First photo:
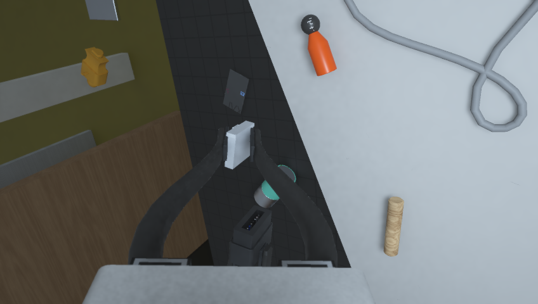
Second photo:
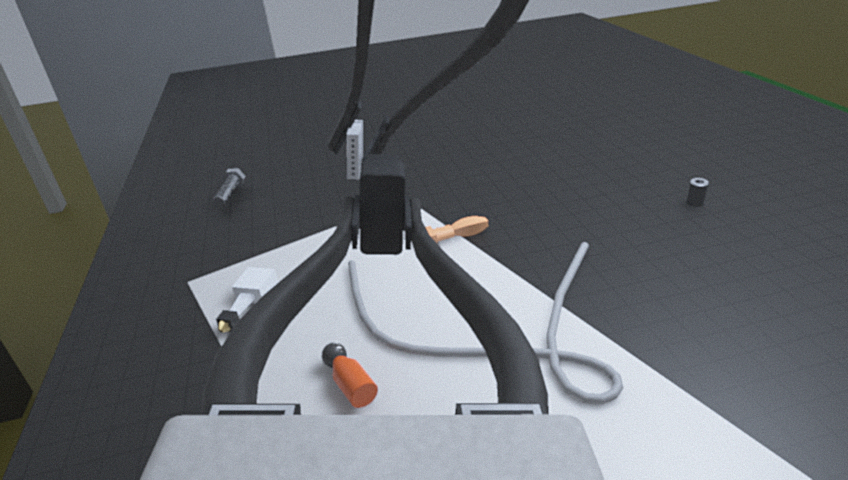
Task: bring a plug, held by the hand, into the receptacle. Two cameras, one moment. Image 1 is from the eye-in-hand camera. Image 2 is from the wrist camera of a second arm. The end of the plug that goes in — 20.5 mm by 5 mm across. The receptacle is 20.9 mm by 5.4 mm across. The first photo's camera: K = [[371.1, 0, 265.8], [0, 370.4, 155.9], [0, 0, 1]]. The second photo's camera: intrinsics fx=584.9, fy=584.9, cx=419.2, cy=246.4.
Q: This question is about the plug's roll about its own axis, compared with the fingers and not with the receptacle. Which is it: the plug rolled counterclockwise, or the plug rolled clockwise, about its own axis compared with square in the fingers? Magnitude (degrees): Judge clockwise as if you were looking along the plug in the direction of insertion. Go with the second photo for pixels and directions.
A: 27 degrees clockwise
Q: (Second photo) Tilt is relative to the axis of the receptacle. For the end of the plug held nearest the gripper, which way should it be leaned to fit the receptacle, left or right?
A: left
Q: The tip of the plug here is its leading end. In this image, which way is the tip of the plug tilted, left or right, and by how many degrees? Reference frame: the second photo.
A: Left, 2 degrees
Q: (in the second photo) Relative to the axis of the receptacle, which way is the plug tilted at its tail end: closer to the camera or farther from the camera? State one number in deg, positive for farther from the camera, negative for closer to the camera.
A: 2
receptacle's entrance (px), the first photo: [253, 219]
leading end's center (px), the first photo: [237, 161]
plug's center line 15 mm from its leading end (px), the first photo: [240, 137]
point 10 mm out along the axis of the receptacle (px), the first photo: [254, 205]
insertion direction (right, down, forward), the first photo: [-0.09, 0.89, 0.45]
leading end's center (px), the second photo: [353, 157]
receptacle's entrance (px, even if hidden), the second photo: [382, 189]
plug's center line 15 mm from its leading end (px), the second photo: [355, 147]
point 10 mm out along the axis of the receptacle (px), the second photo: [382, 179]
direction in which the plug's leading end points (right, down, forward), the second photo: [0.02, 0.45, -0.89]
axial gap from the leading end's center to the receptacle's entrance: 0.0355 m
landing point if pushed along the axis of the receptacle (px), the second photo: [348, 189]
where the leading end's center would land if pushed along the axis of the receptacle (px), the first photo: [234, 212]
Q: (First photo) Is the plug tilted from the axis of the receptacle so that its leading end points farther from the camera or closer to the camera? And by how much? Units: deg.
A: 1 degree closer
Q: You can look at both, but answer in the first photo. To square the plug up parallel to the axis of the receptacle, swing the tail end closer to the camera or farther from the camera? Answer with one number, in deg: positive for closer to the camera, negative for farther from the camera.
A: 1
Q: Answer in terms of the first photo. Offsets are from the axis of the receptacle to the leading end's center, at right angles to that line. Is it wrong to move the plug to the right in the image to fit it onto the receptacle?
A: No
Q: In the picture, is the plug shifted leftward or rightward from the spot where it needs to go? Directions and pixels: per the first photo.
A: It's shifted leftward.
